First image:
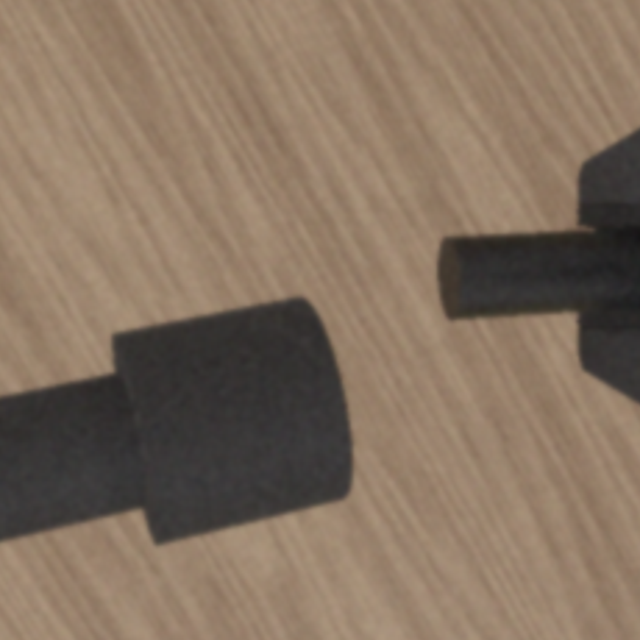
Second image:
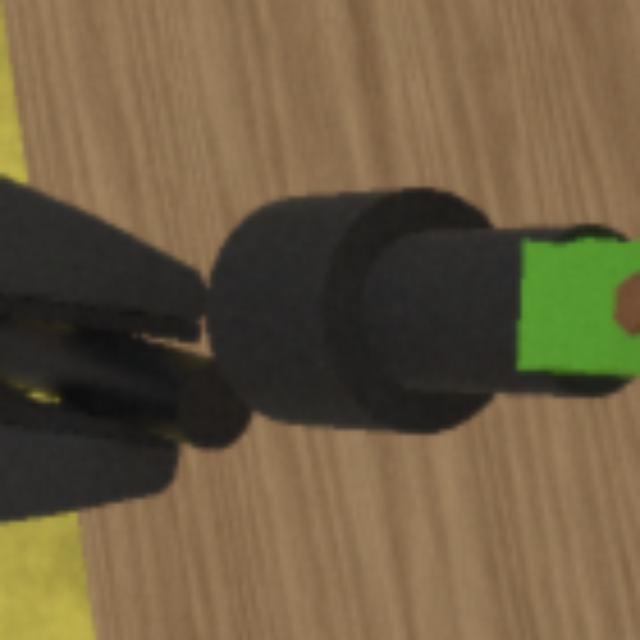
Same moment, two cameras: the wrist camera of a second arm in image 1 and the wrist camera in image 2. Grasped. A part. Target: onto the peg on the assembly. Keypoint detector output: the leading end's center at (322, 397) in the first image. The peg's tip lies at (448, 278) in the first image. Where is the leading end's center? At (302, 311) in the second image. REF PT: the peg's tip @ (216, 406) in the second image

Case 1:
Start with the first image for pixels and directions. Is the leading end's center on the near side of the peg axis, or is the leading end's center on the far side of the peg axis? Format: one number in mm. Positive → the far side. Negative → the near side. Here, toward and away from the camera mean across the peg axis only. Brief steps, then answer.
The first image: leading end at (322, 397), peg at (448, 278)
The second image: leading end at (302, 311), peg at (216, 406)
Let g be the gap along the axis, d the offset away from the first image's camera, and s the offset downward in the first image
s ≈ 10.6 mm
In the first image it looks 12.6 mm out along the axis: 0.96 g + 0.27 d - 0.01 s = 12.6
In the second image it looks 4.5 mm out along the axis: 0.57 g + 0.8 d - 0.21 s = 4.5
Solving: g = 13.6 mm, d = -1.3 mm
Answer: -1.3
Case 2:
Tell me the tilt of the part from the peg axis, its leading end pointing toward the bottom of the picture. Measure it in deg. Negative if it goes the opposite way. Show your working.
Leading end at (322, 397)
20 mm back along its center line: (110, 444)
If it were straight, that would be at (106, 413)
The difference has a component of 30.2 px toward the bottom of the picture
At about 11.05 px/mm, that's 30.2 / 11.05 = 2.7 mm
Its tail end leans asin(2.7 / 20) = 8° that way, so its leading end points toward the top of the picture
Answer: -8
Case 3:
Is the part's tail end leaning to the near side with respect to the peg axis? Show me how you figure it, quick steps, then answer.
If it were straight, the part would be seen about 80° from end-on
It's seen about 78° from end-on
Its tail end leans 80 - 78 = 2° to the near side, so its leading end points to the far side
Answer: yes
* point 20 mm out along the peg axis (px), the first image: (245, 289)
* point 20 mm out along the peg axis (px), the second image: (345, 446)
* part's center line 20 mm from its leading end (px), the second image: (441, 311)
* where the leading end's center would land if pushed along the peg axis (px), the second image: (217, 290)
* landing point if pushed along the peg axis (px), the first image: (459, 386)
